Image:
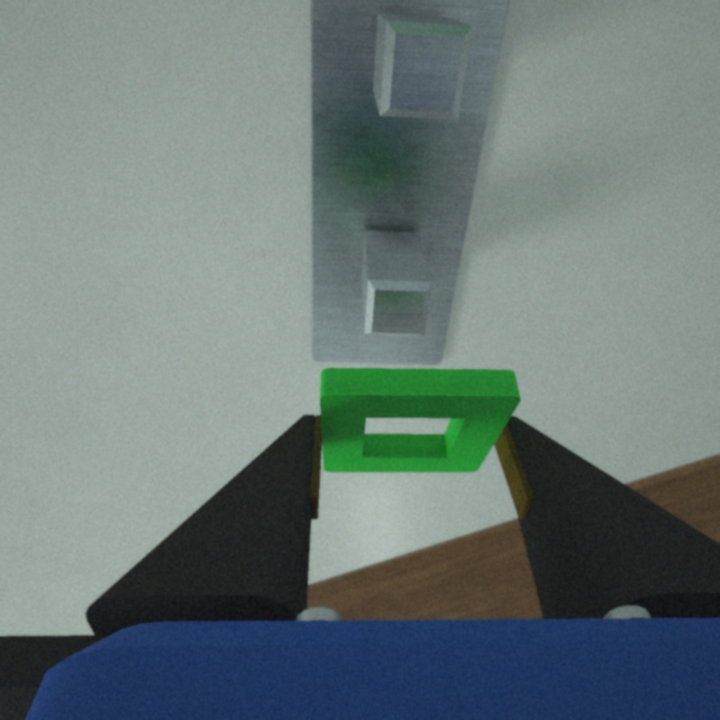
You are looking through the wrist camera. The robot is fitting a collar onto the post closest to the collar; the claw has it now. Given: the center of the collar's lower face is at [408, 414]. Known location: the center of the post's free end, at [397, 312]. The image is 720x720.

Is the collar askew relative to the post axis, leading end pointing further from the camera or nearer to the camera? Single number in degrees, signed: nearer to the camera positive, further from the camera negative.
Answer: 19.1

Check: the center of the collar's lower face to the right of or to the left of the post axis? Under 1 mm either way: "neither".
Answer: left

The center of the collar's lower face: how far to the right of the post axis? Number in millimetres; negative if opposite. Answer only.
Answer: -1.3

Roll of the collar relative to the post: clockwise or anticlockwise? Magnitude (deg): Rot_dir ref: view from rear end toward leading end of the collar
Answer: anticlockwise, 1.2 degrees

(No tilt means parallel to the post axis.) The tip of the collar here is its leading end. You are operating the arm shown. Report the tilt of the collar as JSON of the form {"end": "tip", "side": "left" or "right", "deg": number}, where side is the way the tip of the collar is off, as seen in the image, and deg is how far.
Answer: {"end": "tip", "side": "right", "deg": 3.7}

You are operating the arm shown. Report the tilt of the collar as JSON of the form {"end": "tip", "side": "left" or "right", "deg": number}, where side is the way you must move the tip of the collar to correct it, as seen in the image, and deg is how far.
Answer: {"end": "tip", "side": "left", "deg": 3.7}

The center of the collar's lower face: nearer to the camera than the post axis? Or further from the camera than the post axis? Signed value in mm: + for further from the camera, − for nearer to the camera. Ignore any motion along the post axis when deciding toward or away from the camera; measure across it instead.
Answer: -3.0

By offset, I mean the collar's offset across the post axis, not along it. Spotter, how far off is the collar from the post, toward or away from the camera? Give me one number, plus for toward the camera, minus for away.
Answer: +3.0 mm

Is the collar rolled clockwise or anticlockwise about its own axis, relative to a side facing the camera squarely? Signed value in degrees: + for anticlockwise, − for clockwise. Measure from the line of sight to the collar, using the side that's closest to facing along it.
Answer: -8.7

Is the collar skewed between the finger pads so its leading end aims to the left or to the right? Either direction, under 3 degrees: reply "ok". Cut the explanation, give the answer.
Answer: ok

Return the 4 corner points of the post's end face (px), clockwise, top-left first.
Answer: [374, 289], [425, 291], [419, 334], [371, 332]

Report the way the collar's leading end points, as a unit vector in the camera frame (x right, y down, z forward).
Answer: [-0.01, -0.83, 0.56]

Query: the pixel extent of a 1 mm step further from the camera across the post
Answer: 2.9

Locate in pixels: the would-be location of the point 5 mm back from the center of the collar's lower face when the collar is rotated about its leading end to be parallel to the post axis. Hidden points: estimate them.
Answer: [410, 430]

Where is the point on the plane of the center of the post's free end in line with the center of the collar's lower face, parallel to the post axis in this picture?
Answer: [392, 304]
